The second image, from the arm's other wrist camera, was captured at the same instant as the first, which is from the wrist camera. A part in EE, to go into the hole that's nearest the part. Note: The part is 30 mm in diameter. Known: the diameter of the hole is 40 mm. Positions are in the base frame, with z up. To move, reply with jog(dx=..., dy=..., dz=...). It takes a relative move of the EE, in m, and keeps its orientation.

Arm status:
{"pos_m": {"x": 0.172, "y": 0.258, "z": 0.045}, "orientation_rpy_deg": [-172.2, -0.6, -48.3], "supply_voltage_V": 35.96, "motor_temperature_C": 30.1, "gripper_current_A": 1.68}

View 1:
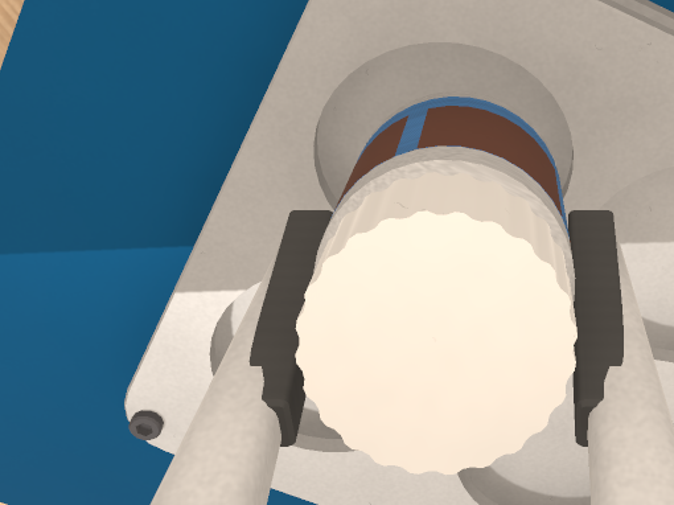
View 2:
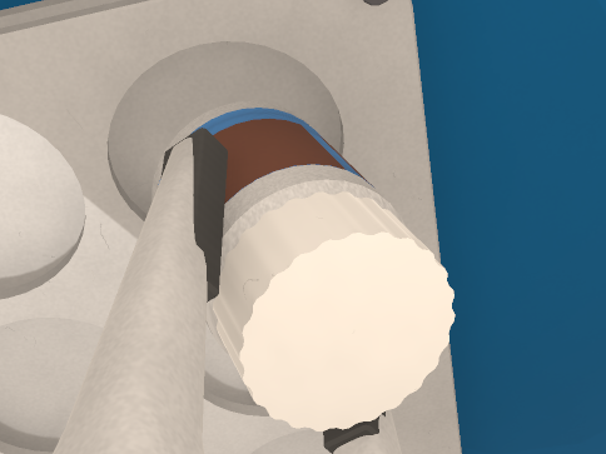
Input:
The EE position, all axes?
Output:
{"x": 0.172, "y": 0.258, "z": 0.045}
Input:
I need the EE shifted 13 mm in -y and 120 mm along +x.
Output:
jog(dx=0.120, dy=-0.013, dz=0.000)
